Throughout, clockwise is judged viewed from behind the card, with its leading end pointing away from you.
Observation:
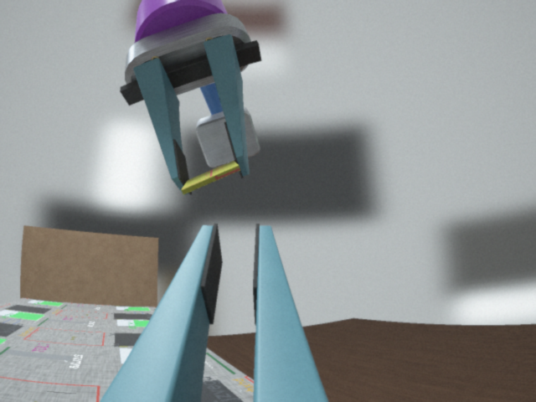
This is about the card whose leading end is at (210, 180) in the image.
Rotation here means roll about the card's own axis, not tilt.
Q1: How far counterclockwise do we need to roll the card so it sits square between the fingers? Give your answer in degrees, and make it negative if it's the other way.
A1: +5

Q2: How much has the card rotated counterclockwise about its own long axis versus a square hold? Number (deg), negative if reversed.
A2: -5
